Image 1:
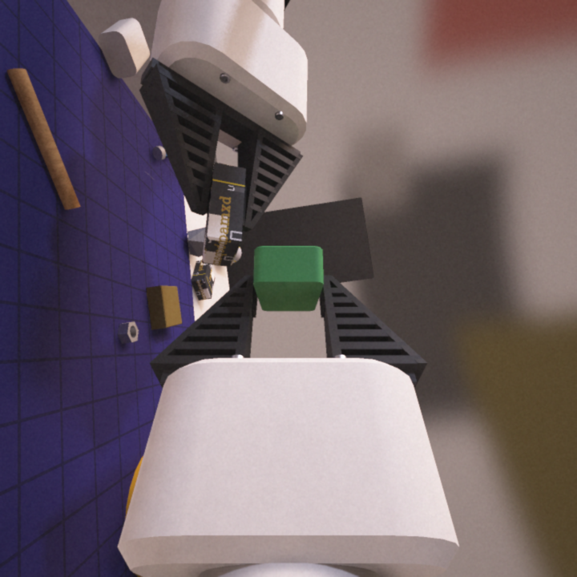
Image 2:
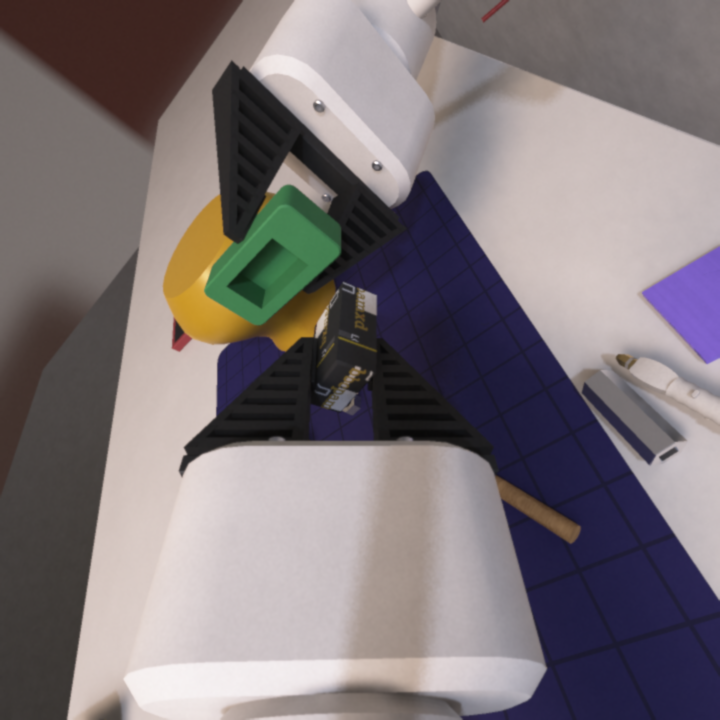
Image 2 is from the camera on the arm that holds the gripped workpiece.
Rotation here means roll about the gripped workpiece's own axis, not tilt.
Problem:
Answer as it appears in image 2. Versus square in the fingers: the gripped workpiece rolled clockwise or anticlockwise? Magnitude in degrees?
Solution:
clockwise, 25 degrees
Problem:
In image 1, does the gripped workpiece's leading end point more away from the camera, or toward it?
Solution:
toward
